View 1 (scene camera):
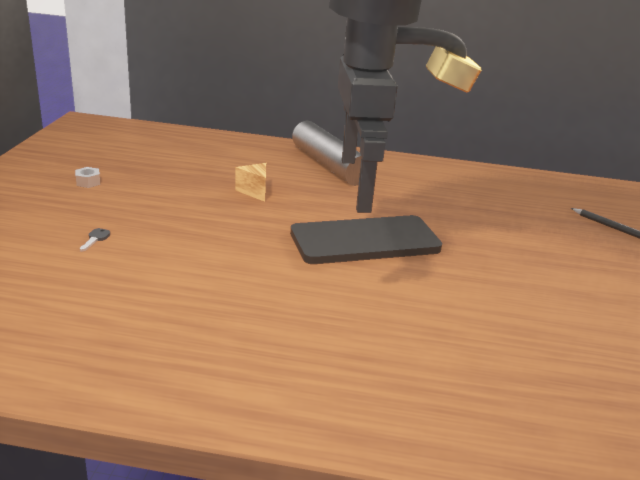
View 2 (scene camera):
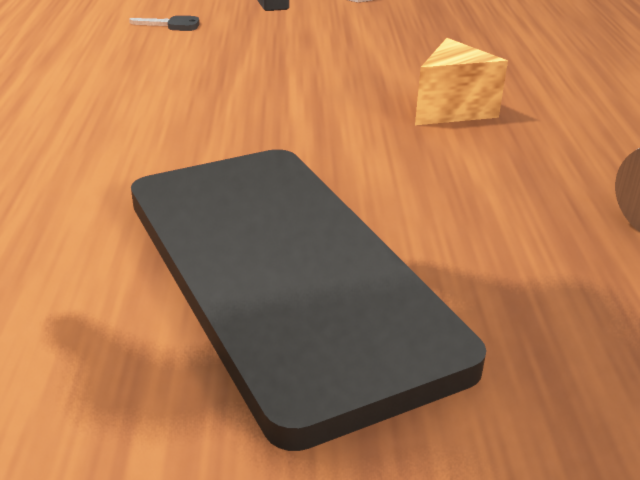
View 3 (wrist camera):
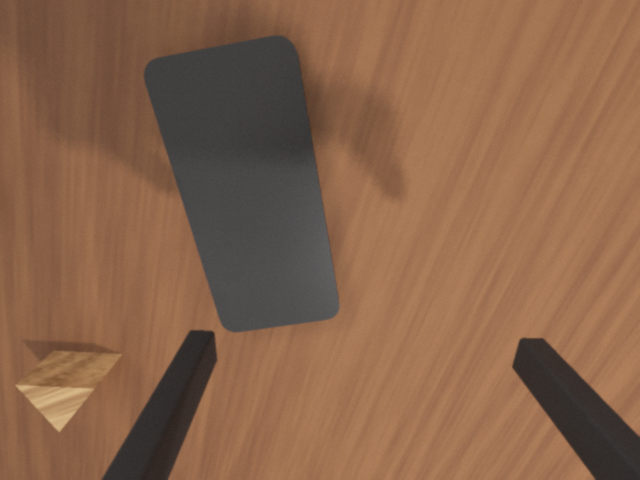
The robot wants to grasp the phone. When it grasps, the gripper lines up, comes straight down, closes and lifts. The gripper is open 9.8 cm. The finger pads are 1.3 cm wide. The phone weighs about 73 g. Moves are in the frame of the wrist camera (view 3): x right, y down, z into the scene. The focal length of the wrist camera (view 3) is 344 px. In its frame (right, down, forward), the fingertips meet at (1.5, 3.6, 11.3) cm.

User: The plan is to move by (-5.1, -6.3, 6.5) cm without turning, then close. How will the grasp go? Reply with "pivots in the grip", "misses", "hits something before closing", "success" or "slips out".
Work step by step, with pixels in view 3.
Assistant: Open fingertips: (156, 185) and (346, 190)
Their height above the table: 0.5 cm
Way in: clear.
The fingers overlap it by 0.4 cm from their tips.
Width at the pads: 7.3 cm
Once gripped, the pads press on it about 10° from head-on.
Weight: about 73 g
Center of mass: (254, 204), 0.9 cm horizontally from the middle of where it's gripped
The pads can hold that.
Answer: success
